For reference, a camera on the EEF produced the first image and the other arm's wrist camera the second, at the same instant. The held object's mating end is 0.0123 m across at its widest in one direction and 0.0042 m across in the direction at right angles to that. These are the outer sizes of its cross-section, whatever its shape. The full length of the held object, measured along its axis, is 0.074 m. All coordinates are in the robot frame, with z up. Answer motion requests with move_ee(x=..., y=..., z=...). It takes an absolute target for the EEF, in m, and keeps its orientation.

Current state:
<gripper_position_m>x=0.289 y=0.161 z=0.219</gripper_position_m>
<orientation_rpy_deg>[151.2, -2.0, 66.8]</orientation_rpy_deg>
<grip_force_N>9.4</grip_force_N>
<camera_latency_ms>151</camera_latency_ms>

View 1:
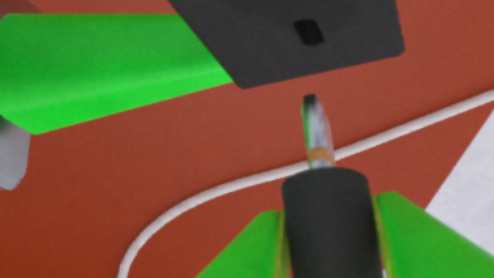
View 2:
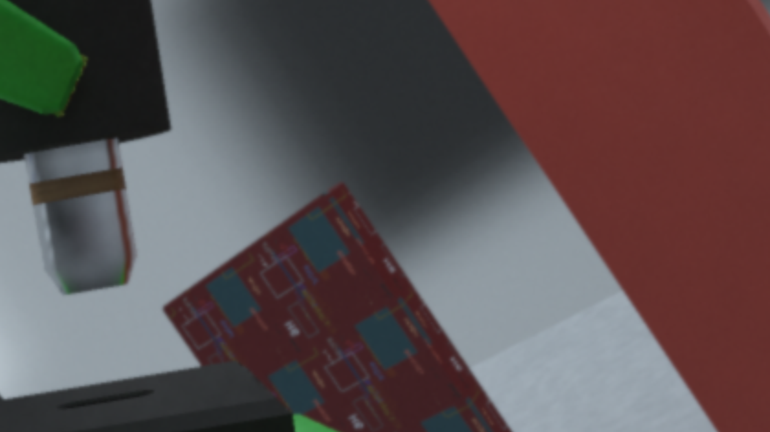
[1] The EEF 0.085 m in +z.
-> move_ee(x=0.289, y=0.161, z=0.304)
